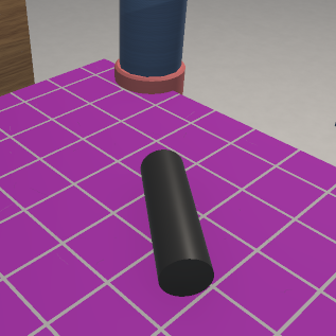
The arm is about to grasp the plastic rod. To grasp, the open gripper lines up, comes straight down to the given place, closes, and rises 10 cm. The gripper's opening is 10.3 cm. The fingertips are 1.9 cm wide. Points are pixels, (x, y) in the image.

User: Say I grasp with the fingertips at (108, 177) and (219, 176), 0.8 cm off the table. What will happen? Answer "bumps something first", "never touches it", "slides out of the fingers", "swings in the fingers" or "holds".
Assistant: holds
